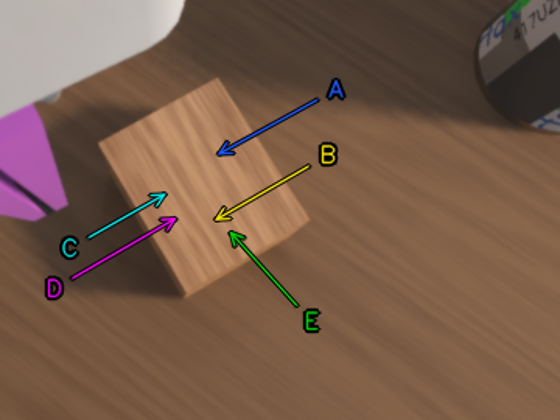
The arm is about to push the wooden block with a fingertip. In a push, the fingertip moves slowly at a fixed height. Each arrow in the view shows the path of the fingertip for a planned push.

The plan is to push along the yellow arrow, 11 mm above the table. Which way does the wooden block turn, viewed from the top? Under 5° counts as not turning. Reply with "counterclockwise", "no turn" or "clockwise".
clockwise

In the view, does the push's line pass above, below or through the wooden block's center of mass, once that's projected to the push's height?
Below it
